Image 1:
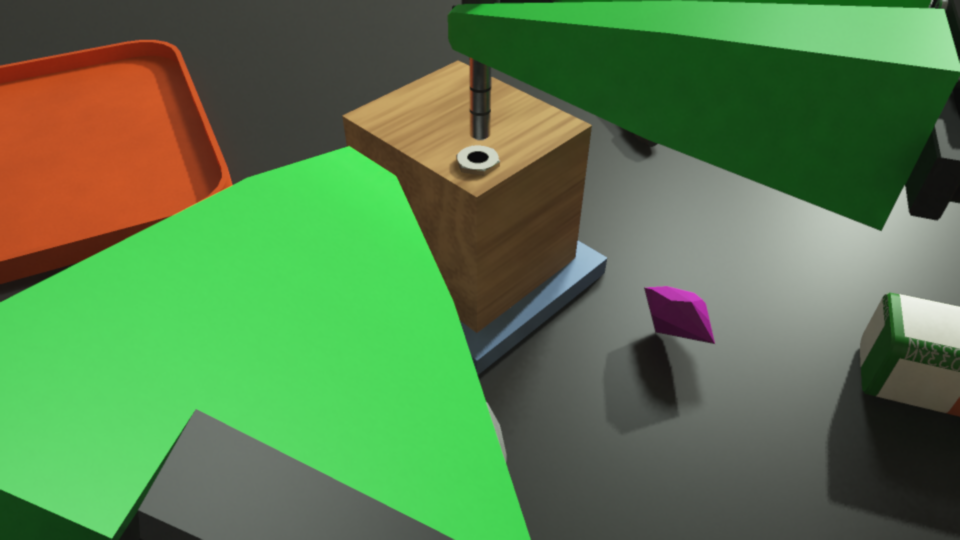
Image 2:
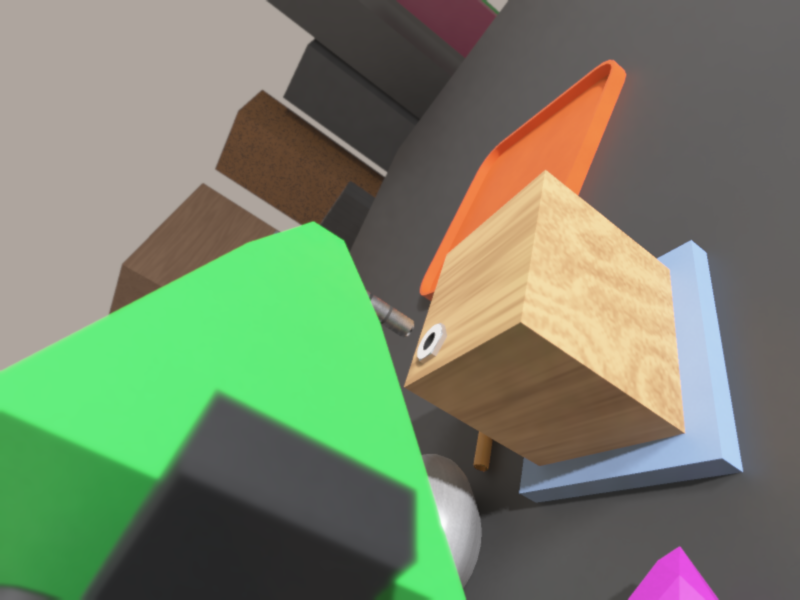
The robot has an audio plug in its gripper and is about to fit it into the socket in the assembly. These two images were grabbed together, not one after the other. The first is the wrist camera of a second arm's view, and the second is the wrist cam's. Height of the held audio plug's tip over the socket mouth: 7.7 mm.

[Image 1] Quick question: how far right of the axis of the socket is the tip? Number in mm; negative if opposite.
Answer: 0.7

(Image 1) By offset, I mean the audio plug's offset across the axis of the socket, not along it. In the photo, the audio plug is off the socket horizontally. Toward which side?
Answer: The right side
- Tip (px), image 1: [480, 136]
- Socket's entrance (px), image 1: [477, 157]
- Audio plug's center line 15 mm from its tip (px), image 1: [480, 92]
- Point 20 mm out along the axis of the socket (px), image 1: [477, 100]
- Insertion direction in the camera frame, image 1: [0.00, 0.73, 0.69]
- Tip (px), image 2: [409, 330]
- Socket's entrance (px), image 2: [429, 341]
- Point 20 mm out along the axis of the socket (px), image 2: [378, 309]
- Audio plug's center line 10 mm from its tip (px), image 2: [384, 313]
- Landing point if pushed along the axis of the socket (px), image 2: [429, 342]
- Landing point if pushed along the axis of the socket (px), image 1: [480, 157]

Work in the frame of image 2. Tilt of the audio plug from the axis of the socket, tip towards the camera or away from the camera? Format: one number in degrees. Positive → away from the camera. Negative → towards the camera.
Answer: 0.2
